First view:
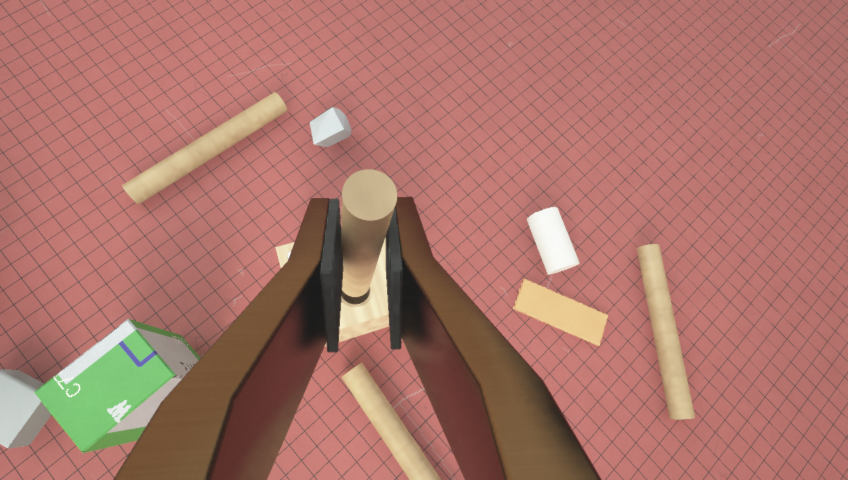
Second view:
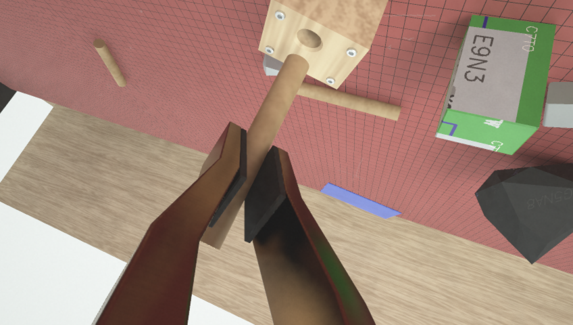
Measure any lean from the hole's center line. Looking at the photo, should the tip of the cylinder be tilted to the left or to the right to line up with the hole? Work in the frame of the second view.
To the left.

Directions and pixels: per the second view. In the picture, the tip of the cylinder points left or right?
right
